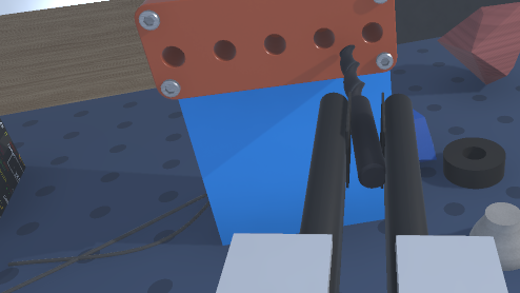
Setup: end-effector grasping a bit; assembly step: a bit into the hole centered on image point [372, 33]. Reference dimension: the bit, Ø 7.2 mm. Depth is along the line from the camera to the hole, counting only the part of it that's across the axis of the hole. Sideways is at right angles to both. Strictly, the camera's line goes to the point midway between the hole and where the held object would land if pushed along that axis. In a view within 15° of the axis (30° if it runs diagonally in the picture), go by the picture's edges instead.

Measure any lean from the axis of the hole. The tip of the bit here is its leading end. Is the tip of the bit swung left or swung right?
It's swung right.
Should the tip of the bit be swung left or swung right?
It should be swung left.
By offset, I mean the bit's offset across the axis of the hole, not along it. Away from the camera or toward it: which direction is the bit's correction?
Toward the camera.
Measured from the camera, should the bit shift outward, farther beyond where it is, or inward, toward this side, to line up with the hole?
Inward
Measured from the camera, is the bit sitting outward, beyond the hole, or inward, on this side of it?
Outward
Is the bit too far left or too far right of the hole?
left
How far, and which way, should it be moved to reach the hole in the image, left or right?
11.7 mm right
